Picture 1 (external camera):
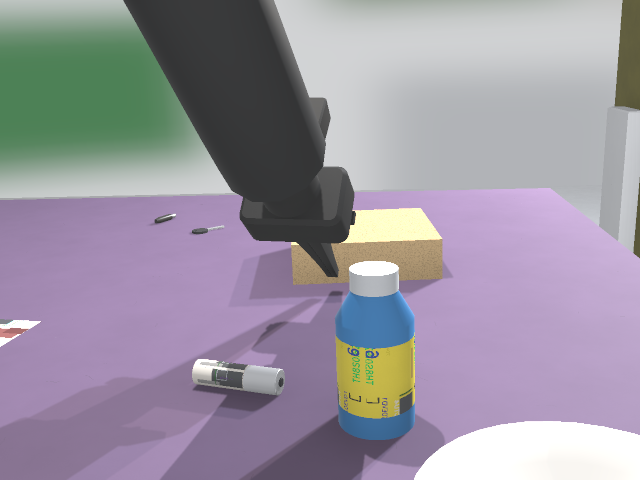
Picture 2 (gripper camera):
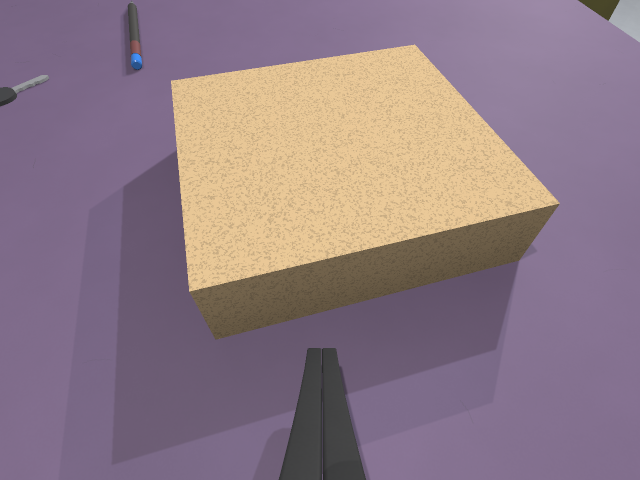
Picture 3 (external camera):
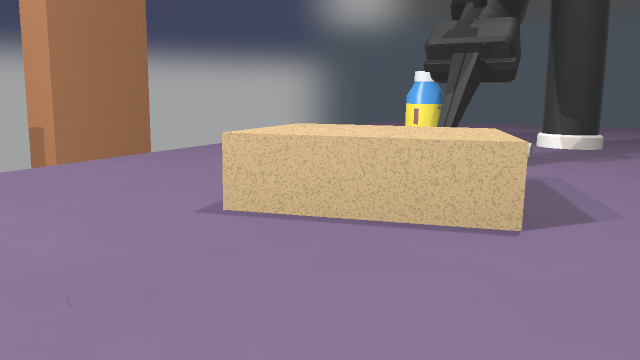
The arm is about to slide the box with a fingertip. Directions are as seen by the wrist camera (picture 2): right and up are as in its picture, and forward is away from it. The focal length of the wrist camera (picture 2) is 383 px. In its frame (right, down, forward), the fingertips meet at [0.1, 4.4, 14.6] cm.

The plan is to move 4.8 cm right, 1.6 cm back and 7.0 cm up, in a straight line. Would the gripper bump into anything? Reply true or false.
false

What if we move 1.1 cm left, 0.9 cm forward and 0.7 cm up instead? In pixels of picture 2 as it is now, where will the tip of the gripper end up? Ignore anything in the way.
[294, 331]
